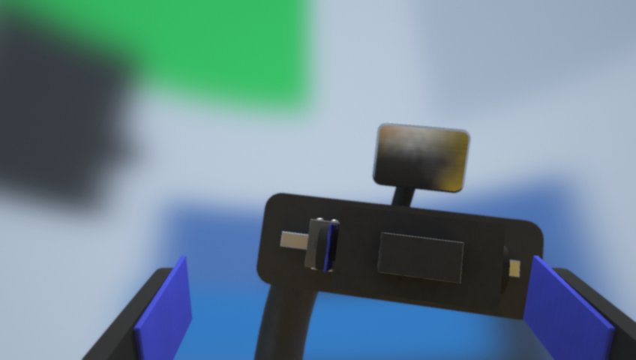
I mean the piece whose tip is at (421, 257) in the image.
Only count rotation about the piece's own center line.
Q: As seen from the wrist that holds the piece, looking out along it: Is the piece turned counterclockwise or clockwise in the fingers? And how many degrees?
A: 0 degrees
